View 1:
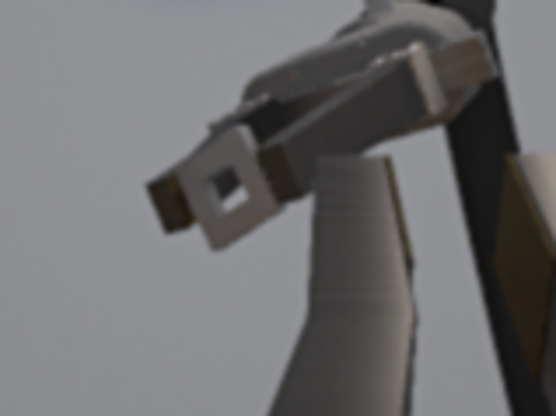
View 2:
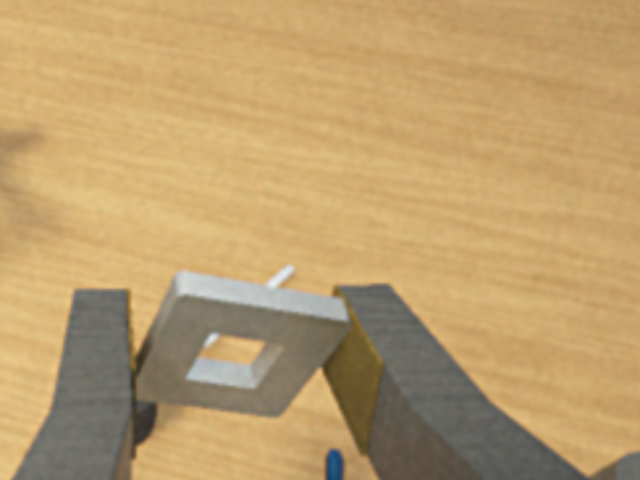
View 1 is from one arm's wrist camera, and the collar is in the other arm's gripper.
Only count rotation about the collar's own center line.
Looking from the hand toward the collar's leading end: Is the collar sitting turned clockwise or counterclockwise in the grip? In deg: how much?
15 degrees clockwise
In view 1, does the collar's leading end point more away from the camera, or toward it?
toward
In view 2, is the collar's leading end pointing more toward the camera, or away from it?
away
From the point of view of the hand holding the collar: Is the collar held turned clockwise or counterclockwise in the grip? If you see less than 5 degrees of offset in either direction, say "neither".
clockwise
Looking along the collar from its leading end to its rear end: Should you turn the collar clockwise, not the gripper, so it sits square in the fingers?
yes
